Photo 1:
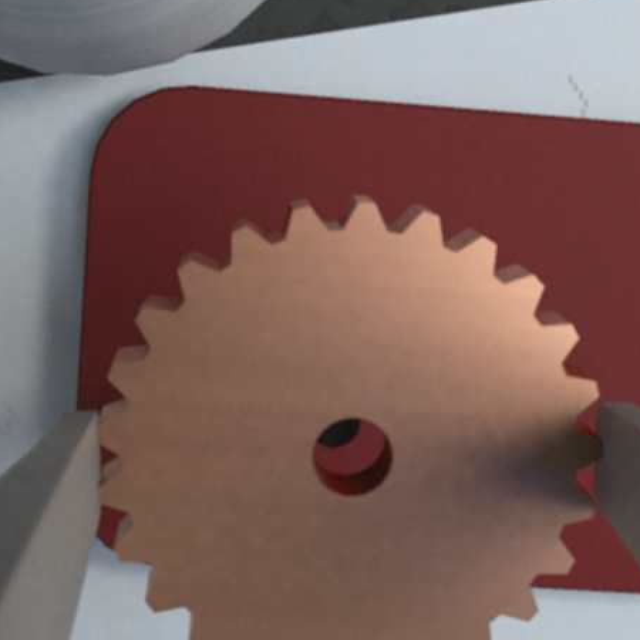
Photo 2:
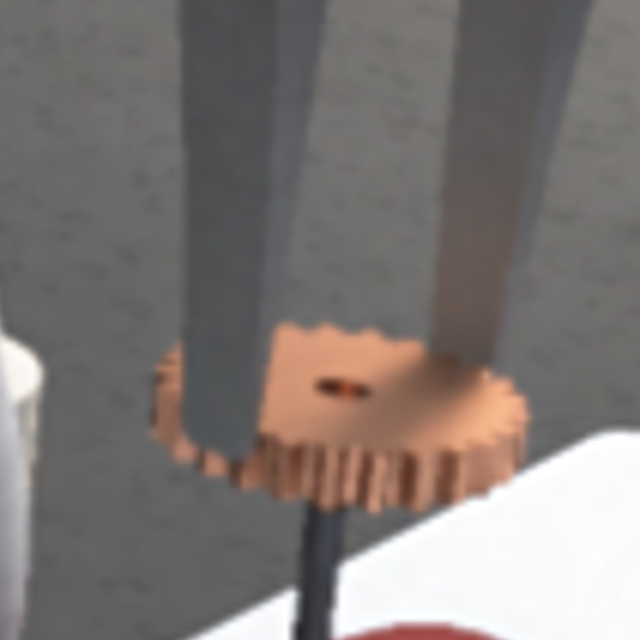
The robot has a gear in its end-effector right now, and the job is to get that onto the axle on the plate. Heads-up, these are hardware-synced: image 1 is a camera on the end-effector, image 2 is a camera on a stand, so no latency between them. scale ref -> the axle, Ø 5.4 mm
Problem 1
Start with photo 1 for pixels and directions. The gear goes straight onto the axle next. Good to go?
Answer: Yes. It's lined up and straight, so guide it straight on.
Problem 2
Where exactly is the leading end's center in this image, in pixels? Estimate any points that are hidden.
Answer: (346, 436)
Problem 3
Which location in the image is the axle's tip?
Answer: (334, 421)
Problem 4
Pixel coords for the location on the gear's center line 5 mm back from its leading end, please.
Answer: (350, 450)
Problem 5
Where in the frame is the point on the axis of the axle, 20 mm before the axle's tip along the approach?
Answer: (351, 477)
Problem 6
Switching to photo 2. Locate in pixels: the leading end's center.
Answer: (335, 443)
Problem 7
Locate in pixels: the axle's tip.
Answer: (327, 503)
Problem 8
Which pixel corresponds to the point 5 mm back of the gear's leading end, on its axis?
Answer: (340, 405)
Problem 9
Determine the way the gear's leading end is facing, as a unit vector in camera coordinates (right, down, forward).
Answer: [-0.09, 0.93, 0.35]
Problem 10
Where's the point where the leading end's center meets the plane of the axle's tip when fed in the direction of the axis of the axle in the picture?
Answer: (327, 501)
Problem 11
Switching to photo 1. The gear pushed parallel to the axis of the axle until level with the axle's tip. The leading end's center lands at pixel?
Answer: (339, 417)
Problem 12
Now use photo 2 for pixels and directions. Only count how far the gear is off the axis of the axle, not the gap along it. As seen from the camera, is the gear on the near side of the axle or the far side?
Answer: far
